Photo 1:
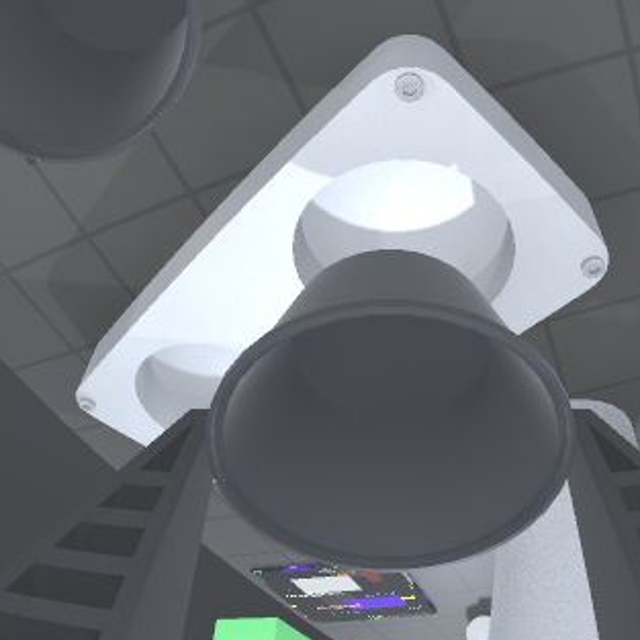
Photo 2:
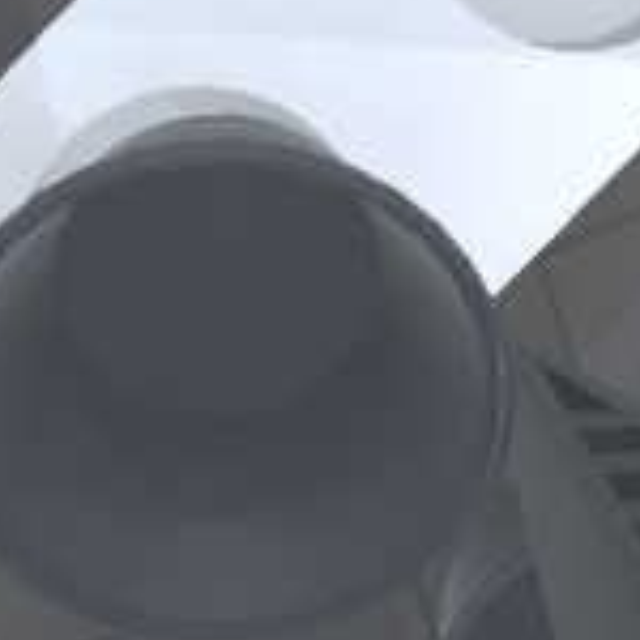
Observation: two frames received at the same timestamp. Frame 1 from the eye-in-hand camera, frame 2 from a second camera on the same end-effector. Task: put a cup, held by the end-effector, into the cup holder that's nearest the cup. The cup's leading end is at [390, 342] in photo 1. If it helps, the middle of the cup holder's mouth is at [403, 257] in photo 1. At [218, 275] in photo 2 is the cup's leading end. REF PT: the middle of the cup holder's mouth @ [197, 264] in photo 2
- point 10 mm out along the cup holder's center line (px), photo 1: [403, 287]
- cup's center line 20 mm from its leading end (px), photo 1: [390, 407]
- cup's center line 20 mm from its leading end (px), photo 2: [218, 356]
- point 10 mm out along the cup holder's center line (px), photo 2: [198, 283]
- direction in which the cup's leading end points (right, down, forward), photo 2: [0.00, -0.36, 0.93]
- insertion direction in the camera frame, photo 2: [-0.02, -0.18, 0.98]
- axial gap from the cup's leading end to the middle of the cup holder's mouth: 22.0 mm
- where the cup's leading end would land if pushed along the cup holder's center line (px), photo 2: [214, 234]
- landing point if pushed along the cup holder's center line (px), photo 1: [393, 271]

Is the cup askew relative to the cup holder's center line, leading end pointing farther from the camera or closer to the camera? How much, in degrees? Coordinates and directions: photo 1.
11° farther

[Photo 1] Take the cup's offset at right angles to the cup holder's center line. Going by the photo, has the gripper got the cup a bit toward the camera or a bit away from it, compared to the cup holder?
A bit away from the camera, 4.2 mm.

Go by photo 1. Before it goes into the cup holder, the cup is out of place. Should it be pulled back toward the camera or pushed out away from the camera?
Pulled back

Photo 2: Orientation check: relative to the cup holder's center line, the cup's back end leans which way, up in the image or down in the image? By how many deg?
11° down
